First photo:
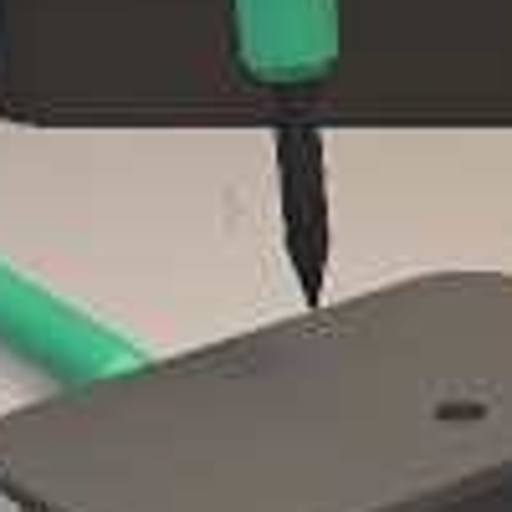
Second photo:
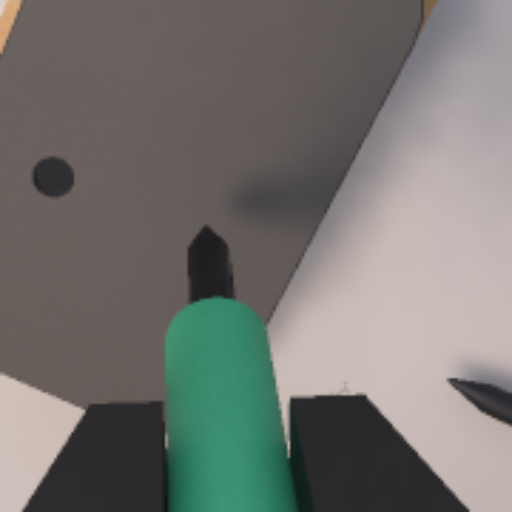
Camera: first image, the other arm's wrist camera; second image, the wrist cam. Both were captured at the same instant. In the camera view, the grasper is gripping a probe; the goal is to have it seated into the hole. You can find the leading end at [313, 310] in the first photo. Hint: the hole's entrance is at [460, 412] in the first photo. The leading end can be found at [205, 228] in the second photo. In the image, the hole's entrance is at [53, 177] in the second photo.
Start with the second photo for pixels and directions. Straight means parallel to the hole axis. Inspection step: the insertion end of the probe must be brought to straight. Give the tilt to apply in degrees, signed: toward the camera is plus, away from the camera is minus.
-2°
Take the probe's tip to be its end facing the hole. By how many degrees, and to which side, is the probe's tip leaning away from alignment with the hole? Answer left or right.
5 degrees, left
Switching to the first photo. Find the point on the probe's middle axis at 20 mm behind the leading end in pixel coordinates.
[297, 133]
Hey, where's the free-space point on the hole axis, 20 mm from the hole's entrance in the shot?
[455, 236]
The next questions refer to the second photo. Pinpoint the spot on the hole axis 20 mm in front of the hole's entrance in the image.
[24, 231]
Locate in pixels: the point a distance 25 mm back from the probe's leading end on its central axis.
[215, 326]
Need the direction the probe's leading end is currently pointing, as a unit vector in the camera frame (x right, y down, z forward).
[0.04, -0.38, 0.92]
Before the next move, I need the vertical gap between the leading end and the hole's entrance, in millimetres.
7
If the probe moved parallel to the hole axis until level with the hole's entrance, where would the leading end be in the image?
[208, 209]
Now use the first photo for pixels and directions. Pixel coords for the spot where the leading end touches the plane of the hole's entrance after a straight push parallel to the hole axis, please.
[316, 367]
